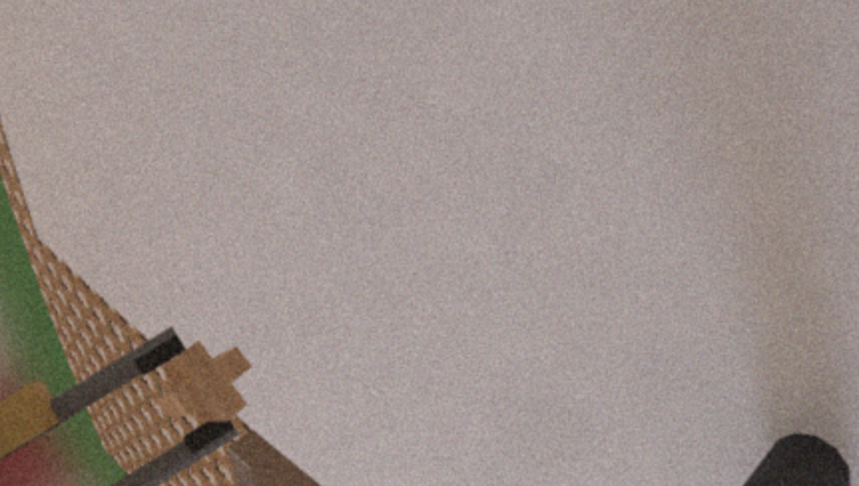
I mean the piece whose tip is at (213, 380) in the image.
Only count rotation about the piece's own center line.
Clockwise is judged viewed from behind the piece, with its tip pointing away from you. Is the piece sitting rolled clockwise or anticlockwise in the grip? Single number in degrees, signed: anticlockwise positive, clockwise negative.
-6
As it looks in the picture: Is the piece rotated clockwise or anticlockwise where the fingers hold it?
anticlockwise
